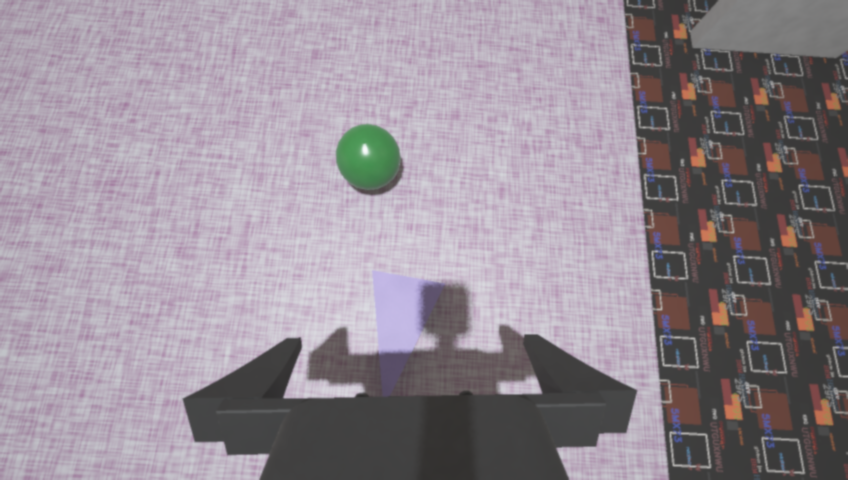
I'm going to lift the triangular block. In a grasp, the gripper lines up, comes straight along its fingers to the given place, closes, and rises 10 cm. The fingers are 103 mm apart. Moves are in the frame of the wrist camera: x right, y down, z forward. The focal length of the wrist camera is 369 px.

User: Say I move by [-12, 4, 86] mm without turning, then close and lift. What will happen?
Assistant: It's held firmly, and lifts cleanly.
